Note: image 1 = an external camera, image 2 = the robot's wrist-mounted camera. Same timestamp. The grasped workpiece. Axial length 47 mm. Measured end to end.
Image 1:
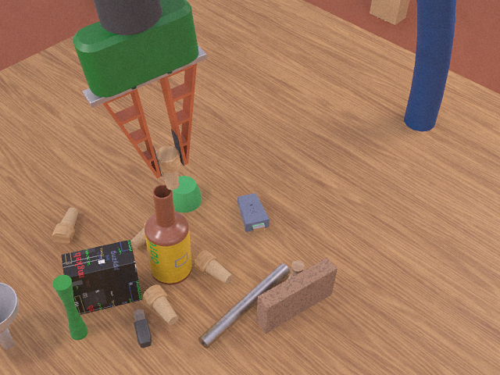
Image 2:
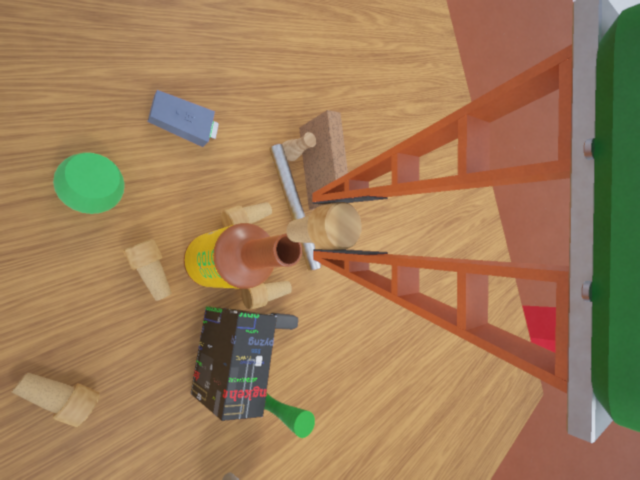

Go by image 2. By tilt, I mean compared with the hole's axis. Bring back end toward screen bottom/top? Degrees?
Toward screen top, 3°

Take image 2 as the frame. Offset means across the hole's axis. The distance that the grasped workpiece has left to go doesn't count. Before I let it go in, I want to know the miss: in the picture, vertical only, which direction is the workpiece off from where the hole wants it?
Up

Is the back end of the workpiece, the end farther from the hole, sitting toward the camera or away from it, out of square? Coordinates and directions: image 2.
Toward the camera

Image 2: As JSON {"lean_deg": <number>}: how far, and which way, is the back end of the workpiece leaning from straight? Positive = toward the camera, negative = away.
{"lean_deg": 2}

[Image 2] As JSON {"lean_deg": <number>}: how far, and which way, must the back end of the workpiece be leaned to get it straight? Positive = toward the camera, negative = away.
{"lean_deg": -2}

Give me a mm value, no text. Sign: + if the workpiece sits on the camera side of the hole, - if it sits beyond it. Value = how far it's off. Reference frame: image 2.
-3.7
